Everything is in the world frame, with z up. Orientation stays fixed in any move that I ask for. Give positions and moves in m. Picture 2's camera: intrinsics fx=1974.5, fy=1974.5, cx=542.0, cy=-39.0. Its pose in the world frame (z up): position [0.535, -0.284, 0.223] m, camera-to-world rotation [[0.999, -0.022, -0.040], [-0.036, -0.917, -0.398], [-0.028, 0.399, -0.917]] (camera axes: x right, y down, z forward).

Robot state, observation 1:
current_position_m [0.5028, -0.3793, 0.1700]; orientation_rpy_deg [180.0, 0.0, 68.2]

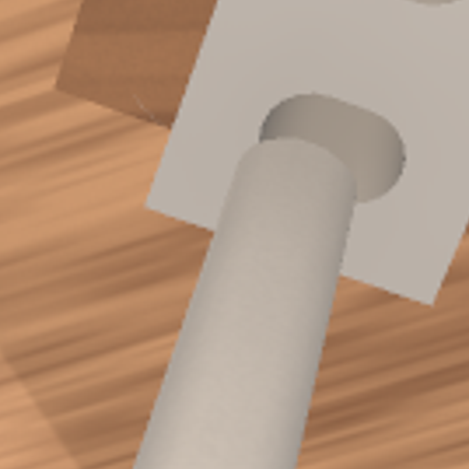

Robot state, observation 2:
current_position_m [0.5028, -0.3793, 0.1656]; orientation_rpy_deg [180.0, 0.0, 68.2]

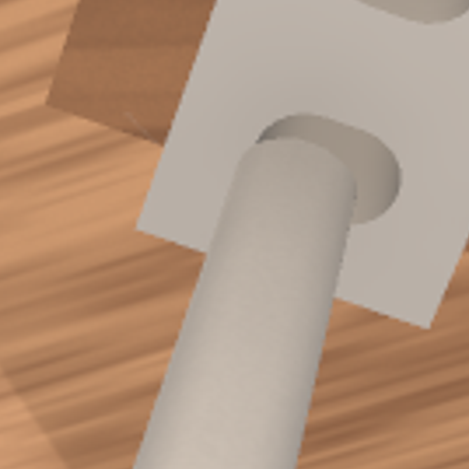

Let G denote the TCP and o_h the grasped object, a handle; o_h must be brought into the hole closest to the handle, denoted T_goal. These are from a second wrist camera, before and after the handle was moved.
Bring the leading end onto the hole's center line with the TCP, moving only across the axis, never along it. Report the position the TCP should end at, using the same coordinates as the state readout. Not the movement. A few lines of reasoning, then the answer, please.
Now at [0.5028, -0.3793, 0.1656]
Move by [0.0021, -0.0017, 0.0000]
x: 0.5028 + 0.0021 = 0.5049
y: -0.3793 - 0.0017 = -0.3810
z: 0.1656 + 0.0000 = 0.1656
=> [0.5049, -0.3810, 0.1656]
